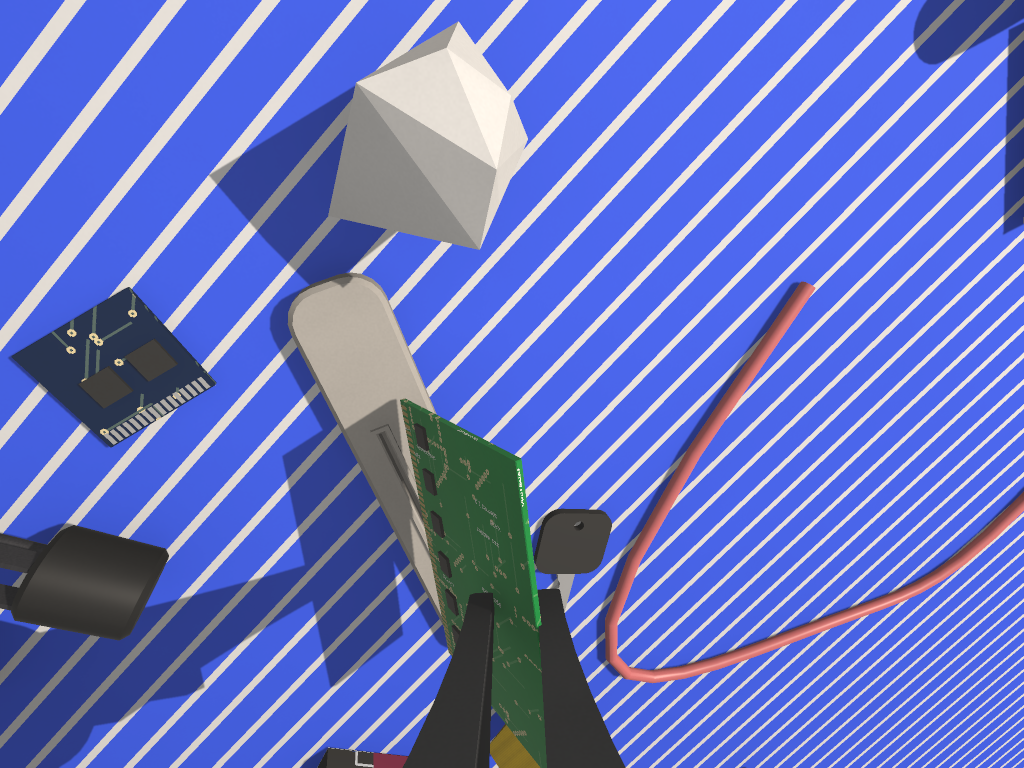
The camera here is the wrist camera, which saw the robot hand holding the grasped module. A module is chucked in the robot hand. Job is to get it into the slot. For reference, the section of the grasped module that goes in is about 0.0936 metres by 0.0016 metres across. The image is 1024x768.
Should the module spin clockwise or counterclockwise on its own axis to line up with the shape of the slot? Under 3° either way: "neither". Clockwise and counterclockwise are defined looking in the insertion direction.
counterclockwise

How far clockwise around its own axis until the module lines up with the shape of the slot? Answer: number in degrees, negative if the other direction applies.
-13

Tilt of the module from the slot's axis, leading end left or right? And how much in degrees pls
21° left

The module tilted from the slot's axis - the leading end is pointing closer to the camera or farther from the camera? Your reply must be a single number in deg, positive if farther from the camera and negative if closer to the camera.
5

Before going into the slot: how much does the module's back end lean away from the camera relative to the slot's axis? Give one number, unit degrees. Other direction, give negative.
-5

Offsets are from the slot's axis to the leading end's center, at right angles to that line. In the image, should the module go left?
No

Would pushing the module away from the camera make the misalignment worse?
No

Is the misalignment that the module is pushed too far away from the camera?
No

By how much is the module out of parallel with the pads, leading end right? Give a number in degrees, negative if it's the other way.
-35

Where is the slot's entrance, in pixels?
[437, 548]

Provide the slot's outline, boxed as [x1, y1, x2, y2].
[381, 437, 482, 637]

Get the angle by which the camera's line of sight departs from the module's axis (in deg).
37

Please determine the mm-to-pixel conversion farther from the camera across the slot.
2.4

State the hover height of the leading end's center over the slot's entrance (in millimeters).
6

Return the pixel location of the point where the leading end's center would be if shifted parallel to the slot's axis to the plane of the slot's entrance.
[426, 525]
